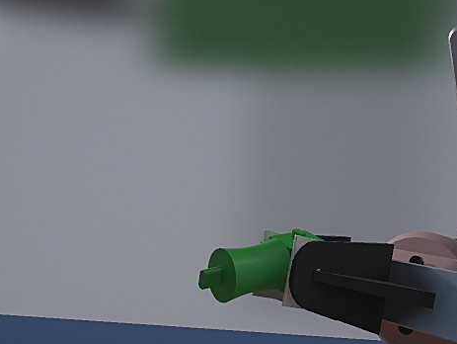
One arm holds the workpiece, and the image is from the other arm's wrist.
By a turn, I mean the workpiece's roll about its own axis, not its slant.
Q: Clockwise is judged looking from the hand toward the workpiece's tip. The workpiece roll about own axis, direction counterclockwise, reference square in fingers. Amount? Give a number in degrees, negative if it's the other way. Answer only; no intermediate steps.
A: 15.8
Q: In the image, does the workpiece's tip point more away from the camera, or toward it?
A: toward
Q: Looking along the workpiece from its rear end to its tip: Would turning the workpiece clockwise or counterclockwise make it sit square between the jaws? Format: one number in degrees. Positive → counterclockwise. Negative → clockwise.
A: -15.8
